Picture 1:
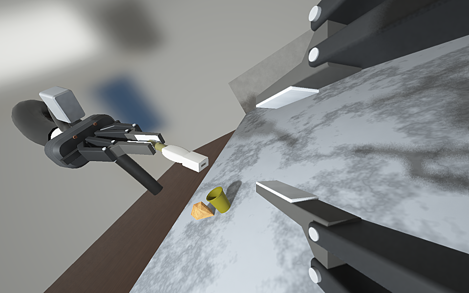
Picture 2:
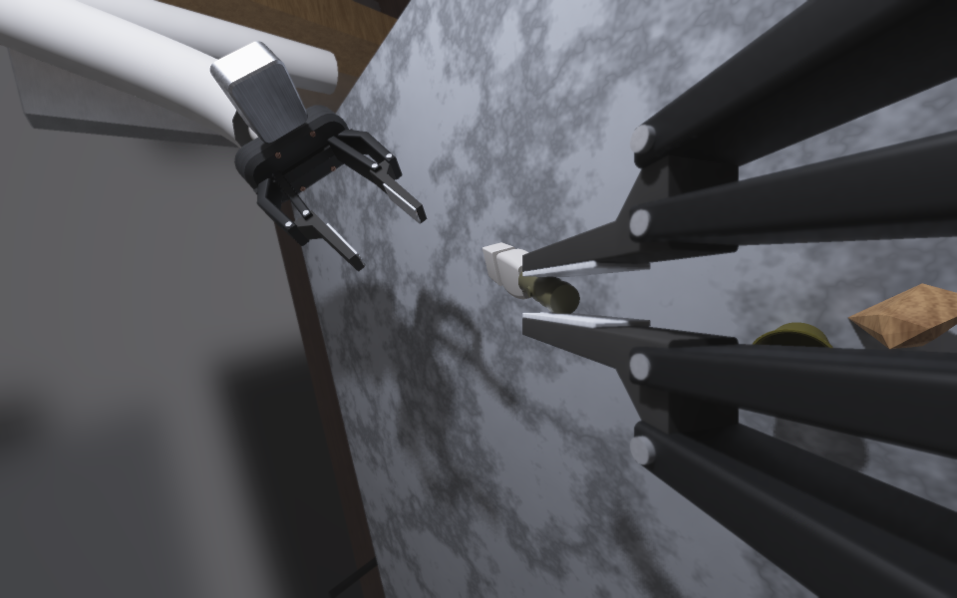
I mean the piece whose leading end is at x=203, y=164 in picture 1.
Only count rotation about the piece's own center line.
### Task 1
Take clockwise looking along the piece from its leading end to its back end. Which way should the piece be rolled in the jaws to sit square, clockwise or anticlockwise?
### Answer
anticlockwise
